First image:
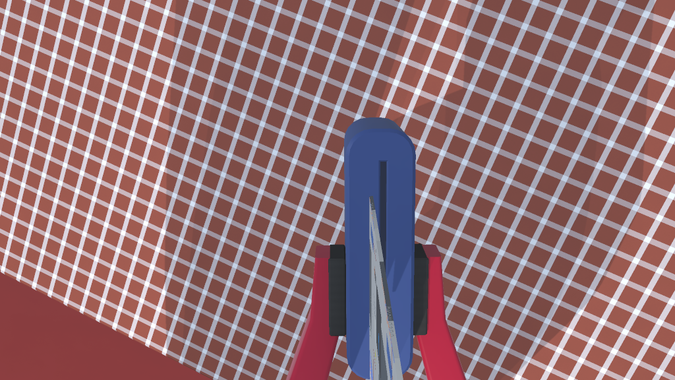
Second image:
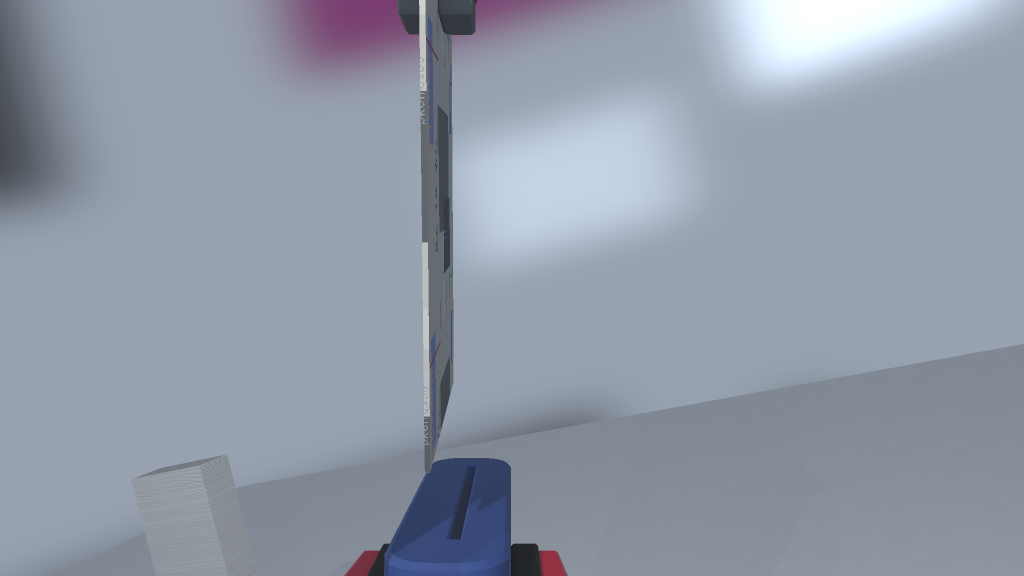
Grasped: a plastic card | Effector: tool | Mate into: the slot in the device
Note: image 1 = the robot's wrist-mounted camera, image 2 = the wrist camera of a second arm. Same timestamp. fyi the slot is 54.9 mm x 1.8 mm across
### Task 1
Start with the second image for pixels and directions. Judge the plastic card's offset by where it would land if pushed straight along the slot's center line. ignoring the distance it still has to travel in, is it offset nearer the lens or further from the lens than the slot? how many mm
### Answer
nearer the lens, 4.3 mm

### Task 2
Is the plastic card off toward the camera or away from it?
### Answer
toward

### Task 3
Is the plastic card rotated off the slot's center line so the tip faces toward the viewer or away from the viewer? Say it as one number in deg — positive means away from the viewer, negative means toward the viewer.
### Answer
10

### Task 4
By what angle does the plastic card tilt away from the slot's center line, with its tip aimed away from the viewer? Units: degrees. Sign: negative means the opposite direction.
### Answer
10

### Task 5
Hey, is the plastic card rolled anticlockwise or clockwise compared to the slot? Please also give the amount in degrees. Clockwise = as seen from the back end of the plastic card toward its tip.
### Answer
anticlockwise, 1 degree
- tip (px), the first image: (371, 289)
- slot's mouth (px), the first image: (383, 255)
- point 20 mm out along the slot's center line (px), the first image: (388, 277)
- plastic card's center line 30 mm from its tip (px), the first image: (378, 354)
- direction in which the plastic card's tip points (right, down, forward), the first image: [-0.01, -0.36, 0.93]
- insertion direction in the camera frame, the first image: [0.00, -0.20, 0.98]
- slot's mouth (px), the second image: (465, 495)
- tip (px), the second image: (441, 419)
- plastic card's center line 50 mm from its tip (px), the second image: (439, 160)
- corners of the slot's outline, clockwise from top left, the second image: (468, 465), (476, 465), (460, 537), (449, 537)
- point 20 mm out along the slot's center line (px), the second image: (465, 395)
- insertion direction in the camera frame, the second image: [0.00, 1.00, -0.02]
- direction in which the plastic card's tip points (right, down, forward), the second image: [-0.01, 0.99, 0.14]
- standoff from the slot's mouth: 16.0 mm
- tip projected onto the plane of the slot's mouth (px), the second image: (441, 501)
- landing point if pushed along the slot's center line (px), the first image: (368, 270)

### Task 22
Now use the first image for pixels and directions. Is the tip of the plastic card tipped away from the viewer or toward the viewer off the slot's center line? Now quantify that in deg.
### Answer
toward, 9 degrees

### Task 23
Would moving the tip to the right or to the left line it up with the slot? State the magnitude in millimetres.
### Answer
right, 5.1 mm

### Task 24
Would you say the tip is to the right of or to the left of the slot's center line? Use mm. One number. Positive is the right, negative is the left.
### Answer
-5.1
